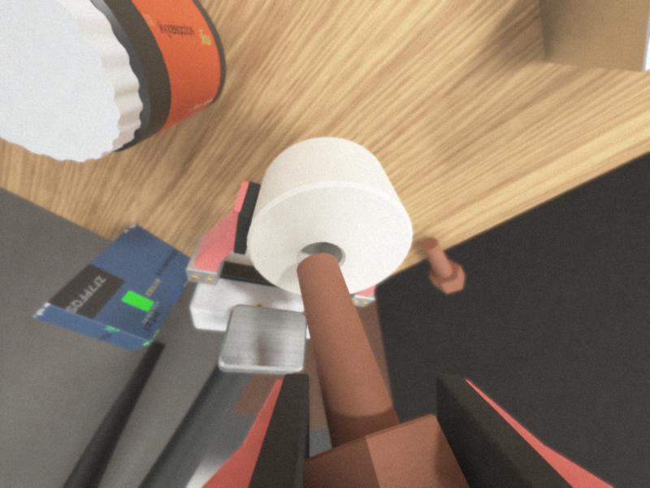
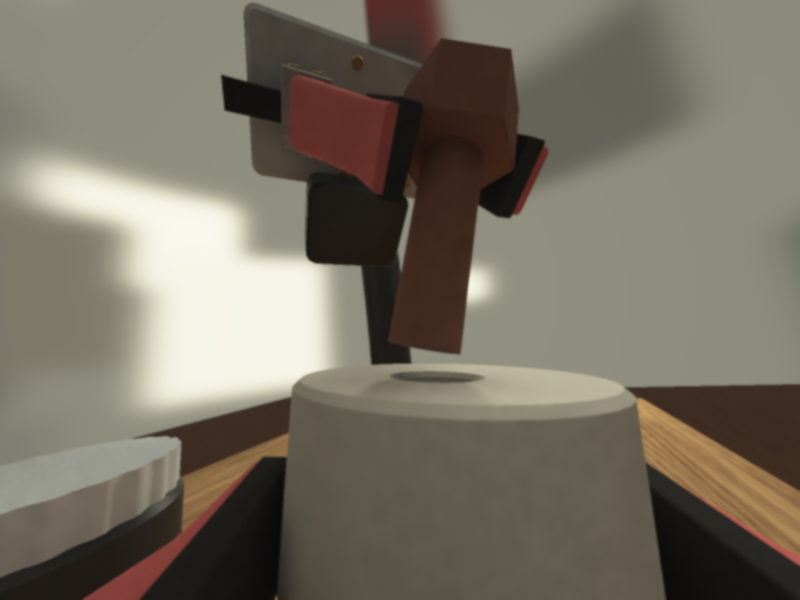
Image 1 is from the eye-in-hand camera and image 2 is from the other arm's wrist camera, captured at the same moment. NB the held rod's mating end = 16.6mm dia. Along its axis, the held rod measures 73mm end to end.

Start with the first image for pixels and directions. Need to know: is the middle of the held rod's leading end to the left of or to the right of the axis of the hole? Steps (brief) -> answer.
Tip at x=317, y=267, hole at x=321, y=259
Gap along the axis ≈ 6.1 mm
Pushed straight in, it lands at x=316, y=256
Its miss has a component of 4.1 px to the left
Scale that way ≈ 2.4 px/mm
Offset = 4.1 / 2.4 = 1.7 mm
=> left

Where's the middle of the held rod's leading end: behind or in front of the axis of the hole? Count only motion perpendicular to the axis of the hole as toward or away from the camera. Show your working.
The first image: tip at x=317, y=267, hole at x=321, y=259
The second image: tip at x=424, y=347, hole at x=436, y=376
Let g be the gap along the axis, d the offset away from the first image's camera, and s the offset to the right in the first image
s ≈ -1.7 mm
In the first image it looks 3.1 mm out along the axis: 0.76 g + 0.65 d + 0.01 s = 3.1
In the second image it looks 6.2 mm out along the axis: 0.99 g - 0.1 d + 0.06 s = 6.2
Solving: g = 6.1 mm, d = -2.4 mm
=> in front

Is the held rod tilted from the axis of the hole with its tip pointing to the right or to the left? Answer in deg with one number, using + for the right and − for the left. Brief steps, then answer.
Tip at x=317, y=267
50 mm back along its center line: x=364, y=430
If it were straight, that would be at x=326, y=438
The difference has a component of 39.0 px to the right
At about 4.27 px/mm, that's 39.0 / 4.27 = 9.1 mm
Its rear end leans asin(9.1 / 50) = 10° that way, so its tip points to the left
=> -10
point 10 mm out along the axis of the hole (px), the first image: x=322, y=279
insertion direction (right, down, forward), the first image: [-0.06, -0.70, 0.72]
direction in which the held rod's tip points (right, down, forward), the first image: [-0.24, -0.68, 0.70]
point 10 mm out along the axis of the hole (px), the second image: x=435, y=330
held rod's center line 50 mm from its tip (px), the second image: x=451, y=165
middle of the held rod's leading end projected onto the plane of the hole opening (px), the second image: x=424, y=375

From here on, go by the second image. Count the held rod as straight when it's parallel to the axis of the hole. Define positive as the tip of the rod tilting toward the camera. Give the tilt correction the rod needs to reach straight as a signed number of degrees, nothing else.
-5

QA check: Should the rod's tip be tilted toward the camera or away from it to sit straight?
The tip should be tilted 5° away from the camera.
